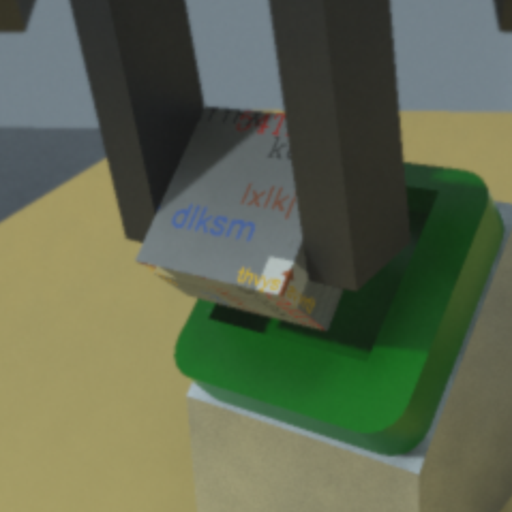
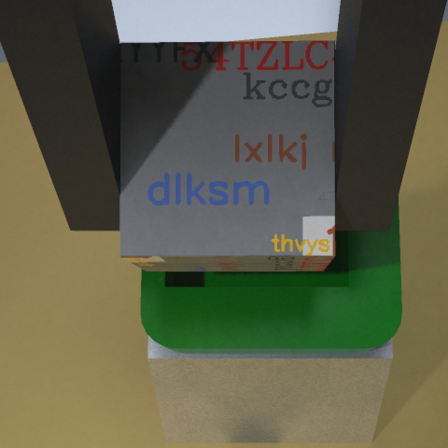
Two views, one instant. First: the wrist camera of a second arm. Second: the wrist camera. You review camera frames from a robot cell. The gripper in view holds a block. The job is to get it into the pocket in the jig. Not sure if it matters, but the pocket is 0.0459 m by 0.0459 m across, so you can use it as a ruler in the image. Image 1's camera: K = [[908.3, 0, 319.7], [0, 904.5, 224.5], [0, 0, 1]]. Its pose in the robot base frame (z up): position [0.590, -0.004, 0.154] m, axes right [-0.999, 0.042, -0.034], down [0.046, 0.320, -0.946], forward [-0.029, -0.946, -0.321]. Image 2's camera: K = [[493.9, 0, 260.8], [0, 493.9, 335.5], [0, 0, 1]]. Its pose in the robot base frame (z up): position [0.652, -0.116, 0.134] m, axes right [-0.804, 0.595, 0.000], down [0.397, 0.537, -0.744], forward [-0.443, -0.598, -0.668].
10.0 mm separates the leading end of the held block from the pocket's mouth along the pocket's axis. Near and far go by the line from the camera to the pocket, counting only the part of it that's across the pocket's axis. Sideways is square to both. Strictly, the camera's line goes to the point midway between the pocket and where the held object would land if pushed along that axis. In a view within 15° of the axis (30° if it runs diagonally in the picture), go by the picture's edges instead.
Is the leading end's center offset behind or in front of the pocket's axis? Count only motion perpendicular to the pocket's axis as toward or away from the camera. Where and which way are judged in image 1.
Behind

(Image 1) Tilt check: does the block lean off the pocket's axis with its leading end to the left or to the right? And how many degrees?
Right, 6°

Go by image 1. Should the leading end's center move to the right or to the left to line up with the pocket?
Right

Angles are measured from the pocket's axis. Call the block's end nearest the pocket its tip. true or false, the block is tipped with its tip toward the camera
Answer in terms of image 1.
false

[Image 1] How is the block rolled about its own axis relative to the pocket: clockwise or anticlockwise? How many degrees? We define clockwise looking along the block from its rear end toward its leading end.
0°
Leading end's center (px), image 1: [286, 233]
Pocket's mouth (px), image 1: [321, 255]
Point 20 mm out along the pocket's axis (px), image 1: [286, 212]
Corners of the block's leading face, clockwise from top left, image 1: [251, 150], [389, 167], [327, 331], [187, 295]
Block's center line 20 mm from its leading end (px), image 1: [242, 195]
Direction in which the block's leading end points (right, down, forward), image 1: [0.45, 0.43, 0.78]
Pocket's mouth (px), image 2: [257, 198]
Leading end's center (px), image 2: [234, 183]
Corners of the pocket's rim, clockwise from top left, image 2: [168, 113], [345, 113], [349, 286], [164, 286]
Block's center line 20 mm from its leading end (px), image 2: [227, 151]
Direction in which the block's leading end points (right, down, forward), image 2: [0.02, 0.01, 1.00]
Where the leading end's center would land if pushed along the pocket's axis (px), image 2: [236, 200]
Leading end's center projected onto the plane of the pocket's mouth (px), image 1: [303, 254]

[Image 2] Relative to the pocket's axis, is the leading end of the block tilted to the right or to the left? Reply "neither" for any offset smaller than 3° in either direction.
neither
